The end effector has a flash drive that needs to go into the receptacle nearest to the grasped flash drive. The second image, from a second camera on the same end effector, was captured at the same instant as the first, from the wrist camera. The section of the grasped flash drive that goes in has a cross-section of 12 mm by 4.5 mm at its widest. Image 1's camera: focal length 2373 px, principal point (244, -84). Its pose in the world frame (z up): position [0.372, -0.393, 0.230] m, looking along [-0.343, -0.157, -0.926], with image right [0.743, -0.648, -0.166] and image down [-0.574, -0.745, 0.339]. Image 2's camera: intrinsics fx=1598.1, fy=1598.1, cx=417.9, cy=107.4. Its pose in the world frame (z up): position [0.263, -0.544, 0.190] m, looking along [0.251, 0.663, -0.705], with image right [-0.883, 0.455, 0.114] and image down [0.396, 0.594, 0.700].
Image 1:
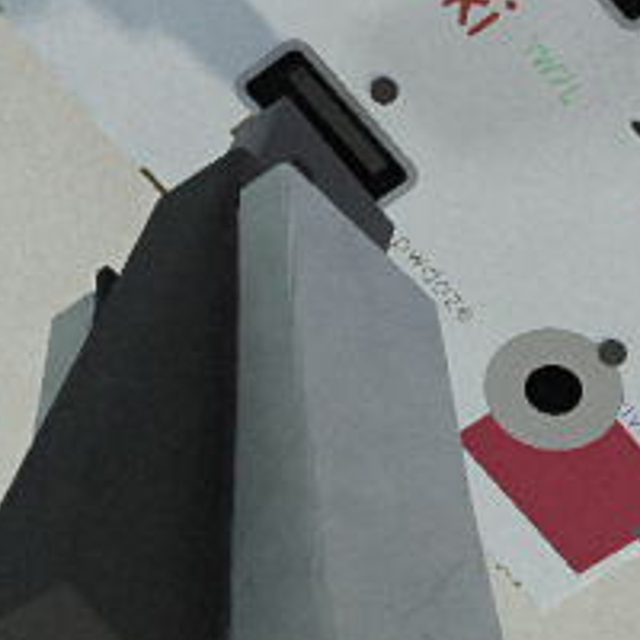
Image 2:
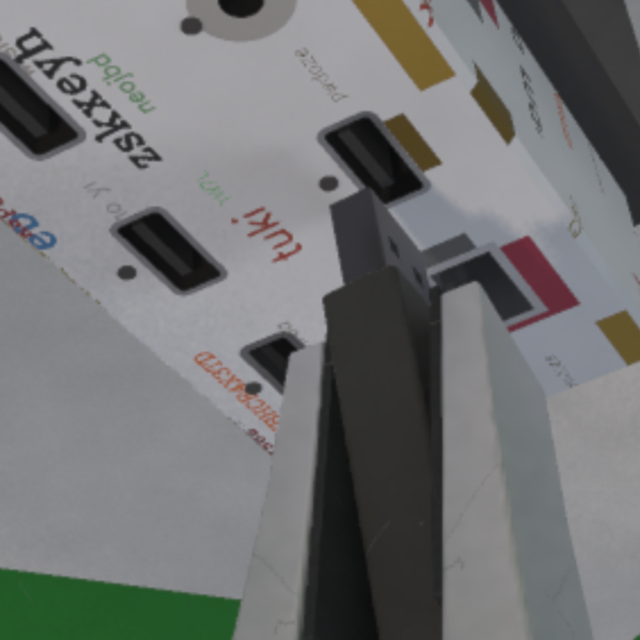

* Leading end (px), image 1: (317, 176)
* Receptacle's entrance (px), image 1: (326, 131)
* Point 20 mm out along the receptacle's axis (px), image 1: (284, 265)
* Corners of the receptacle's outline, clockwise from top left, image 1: (240, 86), (296, 45), (411, 177), (355, 216)
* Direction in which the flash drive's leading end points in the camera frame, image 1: [0.22, -0.37, 0.90]
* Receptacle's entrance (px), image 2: (374, 161)
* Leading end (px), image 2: (376, 228)
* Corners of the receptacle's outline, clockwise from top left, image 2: (321, 135), (367, 114), (425, 186), (381, 206)
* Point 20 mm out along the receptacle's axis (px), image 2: (395, 317)
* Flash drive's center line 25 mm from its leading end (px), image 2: (420, 438)
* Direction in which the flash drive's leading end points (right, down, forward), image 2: [-0.17, -0.68, 0.72]
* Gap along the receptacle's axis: 8.6 mm
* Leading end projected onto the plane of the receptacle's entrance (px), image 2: (368, 165)
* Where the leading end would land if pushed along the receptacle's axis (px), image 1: (334, 123)

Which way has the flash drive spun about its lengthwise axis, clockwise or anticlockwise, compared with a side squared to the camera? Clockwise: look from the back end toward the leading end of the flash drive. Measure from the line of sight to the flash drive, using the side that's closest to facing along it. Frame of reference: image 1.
Clockwise

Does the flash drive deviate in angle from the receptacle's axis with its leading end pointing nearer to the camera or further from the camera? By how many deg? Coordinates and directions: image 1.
Nearer, 3 degrees

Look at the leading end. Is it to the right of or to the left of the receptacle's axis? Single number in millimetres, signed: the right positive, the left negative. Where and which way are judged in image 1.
0.4

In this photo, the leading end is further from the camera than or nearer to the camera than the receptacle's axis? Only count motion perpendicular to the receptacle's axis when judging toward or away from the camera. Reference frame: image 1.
Nearer

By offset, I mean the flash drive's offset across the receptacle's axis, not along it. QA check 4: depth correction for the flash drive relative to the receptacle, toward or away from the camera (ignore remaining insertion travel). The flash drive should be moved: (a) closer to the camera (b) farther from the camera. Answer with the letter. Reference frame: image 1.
b

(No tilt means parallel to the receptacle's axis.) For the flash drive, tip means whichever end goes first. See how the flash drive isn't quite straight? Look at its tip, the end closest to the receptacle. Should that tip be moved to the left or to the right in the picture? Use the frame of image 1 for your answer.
Left

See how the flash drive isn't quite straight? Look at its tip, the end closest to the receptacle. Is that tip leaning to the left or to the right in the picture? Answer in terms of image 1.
Right
